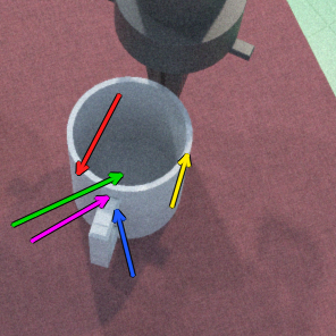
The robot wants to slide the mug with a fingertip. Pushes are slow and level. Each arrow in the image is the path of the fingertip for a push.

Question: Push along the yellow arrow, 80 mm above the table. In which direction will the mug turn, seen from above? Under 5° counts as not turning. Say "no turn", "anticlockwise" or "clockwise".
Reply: anticlockwise
